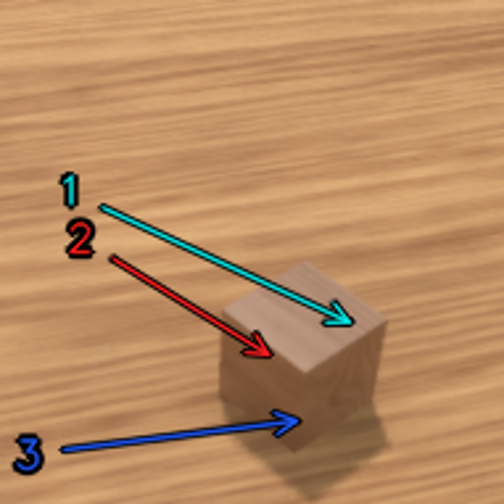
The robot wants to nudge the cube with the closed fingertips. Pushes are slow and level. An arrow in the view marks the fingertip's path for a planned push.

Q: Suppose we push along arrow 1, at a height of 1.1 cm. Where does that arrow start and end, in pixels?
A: From (102, 207) to (349, 322)

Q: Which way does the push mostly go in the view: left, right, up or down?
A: right

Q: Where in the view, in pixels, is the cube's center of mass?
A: (300, 356)

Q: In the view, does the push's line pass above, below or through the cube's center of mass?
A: Above it

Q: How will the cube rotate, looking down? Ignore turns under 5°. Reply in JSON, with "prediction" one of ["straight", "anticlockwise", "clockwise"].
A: {"prediction": "clockwise"}
